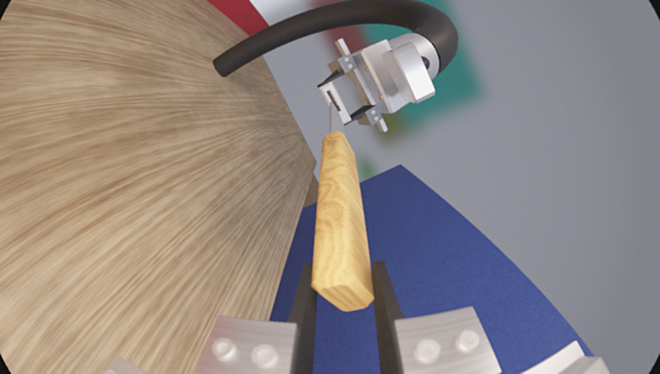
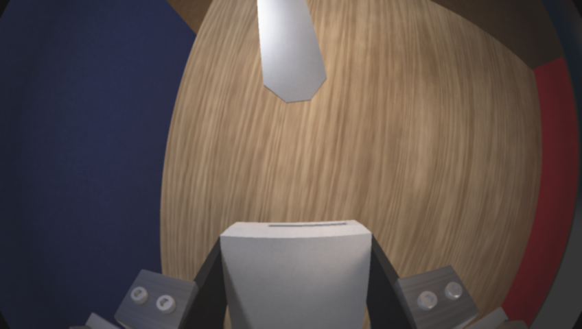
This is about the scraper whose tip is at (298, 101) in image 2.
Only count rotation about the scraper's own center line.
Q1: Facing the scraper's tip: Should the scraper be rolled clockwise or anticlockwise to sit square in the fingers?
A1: anticlockwise
